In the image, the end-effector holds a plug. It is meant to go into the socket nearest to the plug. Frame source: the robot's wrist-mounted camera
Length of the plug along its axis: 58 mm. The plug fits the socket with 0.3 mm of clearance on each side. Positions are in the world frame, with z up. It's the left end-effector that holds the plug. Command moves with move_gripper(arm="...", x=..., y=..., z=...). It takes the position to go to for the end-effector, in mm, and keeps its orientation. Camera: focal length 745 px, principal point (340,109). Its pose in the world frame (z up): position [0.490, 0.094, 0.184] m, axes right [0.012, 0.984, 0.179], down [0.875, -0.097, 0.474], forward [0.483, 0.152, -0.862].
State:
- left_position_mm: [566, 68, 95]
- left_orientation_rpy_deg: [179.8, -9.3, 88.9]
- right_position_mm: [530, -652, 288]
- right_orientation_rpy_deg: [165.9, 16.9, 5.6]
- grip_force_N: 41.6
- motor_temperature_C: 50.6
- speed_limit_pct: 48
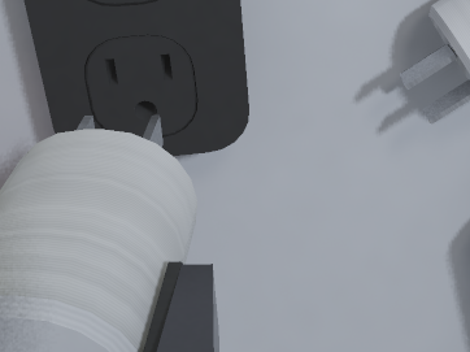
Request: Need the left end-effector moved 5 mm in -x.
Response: move_gripper(arm="left", x=561, y=68, z=95)
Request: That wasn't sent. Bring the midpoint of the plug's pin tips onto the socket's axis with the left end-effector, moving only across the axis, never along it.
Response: move_gripper(arm="left", x=570, y=68, z=95)
